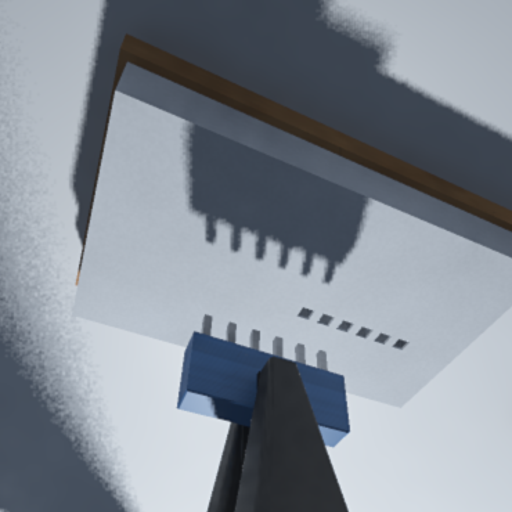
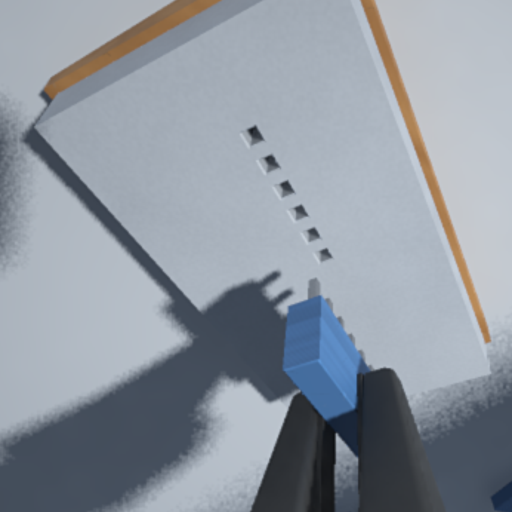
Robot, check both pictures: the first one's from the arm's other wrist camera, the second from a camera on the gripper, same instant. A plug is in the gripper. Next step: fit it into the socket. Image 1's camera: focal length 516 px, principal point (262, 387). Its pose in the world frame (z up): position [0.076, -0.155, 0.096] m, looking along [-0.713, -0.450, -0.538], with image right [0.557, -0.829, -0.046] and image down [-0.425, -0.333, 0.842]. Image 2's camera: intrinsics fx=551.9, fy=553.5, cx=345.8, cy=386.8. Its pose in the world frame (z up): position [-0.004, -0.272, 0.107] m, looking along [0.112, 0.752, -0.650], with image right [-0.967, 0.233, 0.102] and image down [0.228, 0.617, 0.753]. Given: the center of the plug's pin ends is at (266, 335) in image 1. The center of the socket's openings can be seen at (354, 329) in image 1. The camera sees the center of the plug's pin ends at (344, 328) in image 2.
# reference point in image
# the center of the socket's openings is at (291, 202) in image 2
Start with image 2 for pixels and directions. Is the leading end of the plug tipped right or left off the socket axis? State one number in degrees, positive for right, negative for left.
0
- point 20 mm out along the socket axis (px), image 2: (283, 279)
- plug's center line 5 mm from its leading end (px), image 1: (266, 354)
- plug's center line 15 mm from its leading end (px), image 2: (344, 391)
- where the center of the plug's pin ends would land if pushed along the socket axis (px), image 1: (266, 301)
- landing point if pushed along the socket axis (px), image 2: (344, 290)
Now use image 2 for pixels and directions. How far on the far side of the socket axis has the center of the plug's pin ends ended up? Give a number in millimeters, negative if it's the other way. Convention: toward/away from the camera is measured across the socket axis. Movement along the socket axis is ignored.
19.5
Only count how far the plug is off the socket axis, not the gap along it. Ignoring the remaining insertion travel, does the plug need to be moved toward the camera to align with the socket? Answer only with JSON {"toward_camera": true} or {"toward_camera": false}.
{"toward_camera": true}
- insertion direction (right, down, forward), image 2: [0.00, -0.79, 0.62]
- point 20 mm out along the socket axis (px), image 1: (365, 398)
